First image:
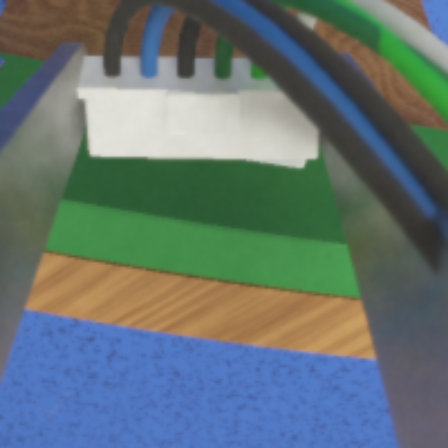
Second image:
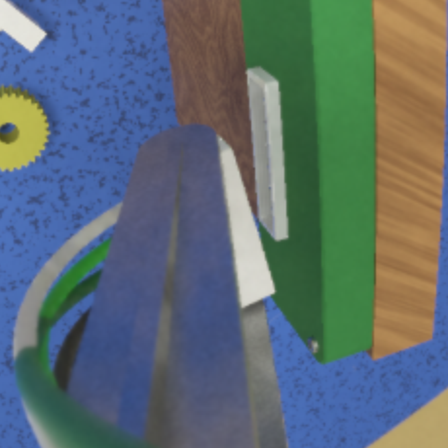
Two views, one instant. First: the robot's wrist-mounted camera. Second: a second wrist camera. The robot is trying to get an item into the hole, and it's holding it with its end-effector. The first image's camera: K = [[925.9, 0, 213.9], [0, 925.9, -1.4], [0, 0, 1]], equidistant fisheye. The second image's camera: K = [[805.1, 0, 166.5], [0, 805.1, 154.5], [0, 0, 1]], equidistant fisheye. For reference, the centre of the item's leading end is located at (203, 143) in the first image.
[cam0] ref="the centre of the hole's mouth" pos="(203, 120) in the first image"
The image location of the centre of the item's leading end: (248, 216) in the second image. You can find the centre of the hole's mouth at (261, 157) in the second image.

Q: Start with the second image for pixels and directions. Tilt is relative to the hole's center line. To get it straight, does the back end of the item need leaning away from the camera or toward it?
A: Toward the camera
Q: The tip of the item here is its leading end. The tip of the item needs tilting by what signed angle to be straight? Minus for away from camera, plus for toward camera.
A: -5°
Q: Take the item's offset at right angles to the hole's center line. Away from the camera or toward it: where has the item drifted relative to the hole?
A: Toward it
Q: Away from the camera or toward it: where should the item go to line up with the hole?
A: Away from it
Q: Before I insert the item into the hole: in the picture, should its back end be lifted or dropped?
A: Lifted
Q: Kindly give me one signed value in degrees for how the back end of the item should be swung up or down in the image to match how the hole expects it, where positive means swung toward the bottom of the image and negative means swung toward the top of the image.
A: -10°
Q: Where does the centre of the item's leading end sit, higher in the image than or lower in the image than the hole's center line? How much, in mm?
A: Lower, 12 mm
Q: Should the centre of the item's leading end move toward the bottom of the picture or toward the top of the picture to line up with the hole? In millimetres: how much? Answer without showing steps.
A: Up, 12 mm
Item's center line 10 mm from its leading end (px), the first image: (203, 97)
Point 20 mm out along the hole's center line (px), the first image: (223, 38)
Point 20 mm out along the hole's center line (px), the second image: (184, 176)
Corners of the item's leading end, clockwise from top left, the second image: (217, 133), (232, 148), (276, 293), (262, 274)
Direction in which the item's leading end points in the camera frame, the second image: [0.91, -0.39, 0.13]
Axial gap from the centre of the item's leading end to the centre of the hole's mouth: 12 mm
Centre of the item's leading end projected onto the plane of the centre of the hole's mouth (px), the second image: (300, 202)
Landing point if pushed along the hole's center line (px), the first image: (190, 194)
